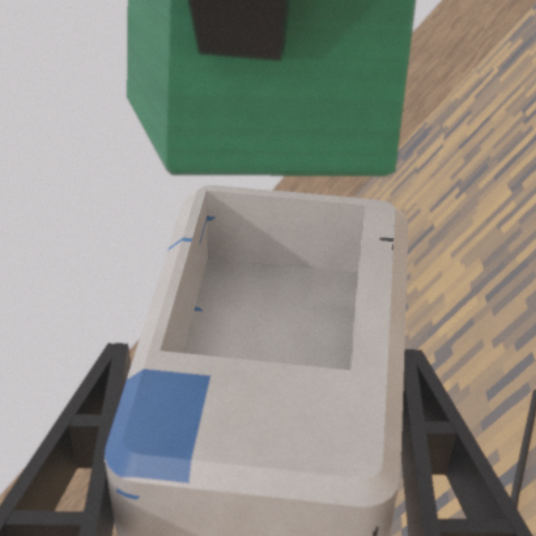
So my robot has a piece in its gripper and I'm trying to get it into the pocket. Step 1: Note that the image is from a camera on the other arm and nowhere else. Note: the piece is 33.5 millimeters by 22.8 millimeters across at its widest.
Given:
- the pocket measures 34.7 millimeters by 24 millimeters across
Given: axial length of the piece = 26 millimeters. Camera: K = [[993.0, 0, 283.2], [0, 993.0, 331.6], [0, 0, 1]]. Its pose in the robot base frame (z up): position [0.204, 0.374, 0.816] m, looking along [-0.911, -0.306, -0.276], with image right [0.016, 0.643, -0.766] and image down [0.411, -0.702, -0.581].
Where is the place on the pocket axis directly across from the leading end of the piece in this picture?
(277, 92)
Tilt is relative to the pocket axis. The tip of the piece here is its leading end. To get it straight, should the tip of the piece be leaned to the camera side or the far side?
Lean it 19° to the far side.
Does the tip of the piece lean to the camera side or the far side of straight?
It leans to the camera side, by 19°.
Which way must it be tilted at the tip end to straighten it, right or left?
right
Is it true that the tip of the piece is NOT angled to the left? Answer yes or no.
no
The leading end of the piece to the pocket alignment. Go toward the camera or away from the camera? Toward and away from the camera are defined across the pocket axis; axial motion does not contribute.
Away
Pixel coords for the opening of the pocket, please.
(271, 271)
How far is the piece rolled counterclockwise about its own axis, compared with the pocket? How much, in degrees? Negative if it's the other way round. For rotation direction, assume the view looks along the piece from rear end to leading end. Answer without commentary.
20
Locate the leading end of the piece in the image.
(246, 136)
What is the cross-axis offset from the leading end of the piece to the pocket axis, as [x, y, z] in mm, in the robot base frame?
[-9.1, 4.6, -0.7]
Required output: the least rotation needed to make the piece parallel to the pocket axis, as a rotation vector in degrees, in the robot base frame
[2, 11, -16]
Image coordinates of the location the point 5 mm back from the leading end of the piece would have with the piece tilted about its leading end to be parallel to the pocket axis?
(246, 96)
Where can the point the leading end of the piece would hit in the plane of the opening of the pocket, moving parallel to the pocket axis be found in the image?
(244, 318)
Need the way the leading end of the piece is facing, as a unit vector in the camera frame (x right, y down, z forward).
[-0.07, 0.91, 0.41]
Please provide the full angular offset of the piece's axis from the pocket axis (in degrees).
20 degrees
